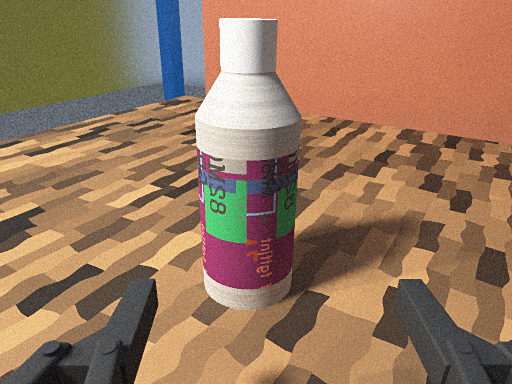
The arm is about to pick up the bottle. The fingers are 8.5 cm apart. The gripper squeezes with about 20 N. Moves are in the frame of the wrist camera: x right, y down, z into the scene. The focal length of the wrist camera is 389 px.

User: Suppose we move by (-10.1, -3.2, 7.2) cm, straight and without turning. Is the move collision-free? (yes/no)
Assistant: yes

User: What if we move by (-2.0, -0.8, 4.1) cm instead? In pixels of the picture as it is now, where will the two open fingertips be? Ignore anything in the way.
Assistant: (136, 251) and (321, 252)

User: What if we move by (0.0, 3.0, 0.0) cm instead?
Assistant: (157, 376) and (396, 375)

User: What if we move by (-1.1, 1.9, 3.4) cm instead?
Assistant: (151, 315) and (344, 315)

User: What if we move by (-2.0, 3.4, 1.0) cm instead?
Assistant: (109, 374) and (333, 374)

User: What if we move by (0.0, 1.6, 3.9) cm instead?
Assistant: (179, 304) and (365, 304)

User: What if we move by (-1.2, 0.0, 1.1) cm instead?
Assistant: (134, 284) and (355, 285)

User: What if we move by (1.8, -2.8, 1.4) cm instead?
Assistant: (211, 210) and (428, 211)

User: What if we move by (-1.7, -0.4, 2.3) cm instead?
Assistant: (130, 267) and (335, 267)
